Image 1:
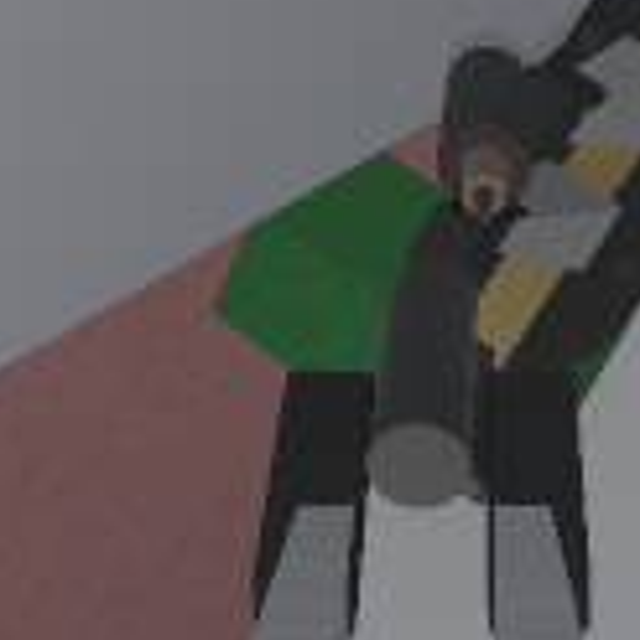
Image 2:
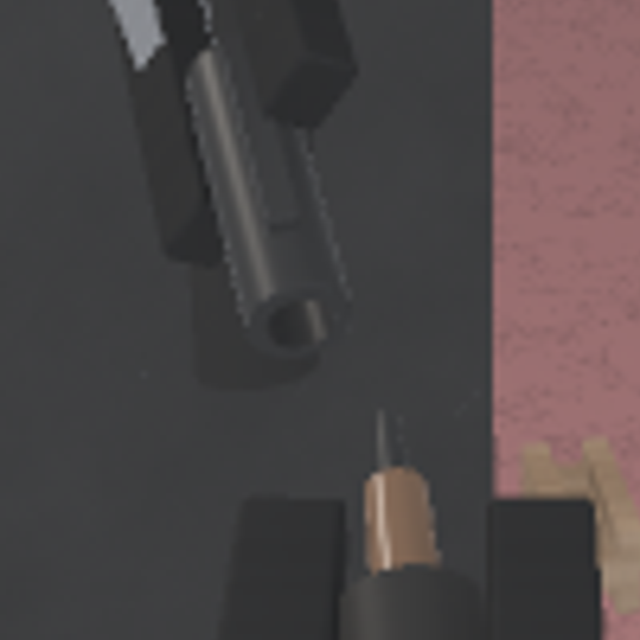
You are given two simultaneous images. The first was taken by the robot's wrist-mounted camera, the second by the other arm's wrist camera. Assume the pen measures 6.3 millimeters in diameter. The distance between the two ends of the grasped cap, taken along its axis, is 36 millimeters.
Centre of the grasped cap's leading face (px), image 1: (433, 295)
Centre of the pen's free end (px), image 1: (483, 217)
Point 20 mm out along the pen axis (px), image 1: (481, 270)
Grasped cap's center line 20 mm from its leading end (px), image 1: (425, 384)
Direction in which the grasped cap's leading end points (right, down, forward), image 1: [0.02, -0.39, 0.92]
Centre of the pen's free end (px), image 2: (386, 415)
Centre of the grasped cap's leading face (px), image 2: (300, 323)
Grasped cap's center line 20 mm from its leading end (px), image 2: (262, 181)
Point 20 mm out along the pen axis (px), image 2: (370, 268)
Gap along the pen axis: 0.015 m
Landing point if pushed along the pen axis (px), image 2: (309, 438)
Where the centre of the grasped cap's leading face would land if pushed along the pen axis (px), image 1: (437, 254)
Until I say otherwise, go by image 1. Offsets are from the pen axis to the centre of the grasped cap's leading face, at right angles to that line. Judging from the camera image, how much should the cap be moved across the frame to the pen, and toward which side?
5 mm toward the right
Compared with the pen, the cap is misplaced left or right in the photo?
Left
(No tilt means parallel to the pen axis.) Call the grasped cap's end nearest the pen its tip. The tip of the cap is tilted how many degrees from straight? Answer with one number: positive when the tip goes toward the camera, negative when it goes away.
+9°
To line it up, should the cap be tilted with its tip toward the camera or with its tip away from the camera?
Tilt it 9° with its tip away from the camera.
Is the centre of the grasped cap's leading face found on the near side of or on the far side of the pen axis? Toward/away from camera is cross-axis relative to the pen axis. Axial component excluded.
Far side
